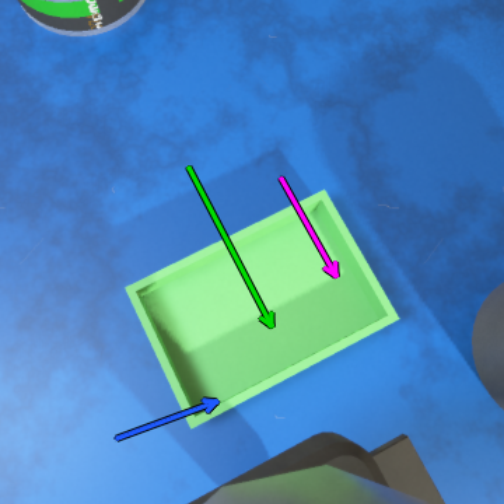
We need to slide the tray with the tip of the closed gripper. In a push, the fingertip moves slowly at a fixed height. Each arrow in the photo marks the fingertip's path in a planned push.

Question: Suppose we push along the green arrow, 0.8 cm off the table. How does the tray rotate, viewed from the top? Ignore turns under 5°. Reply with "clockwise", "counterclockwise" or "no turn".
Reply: no turn
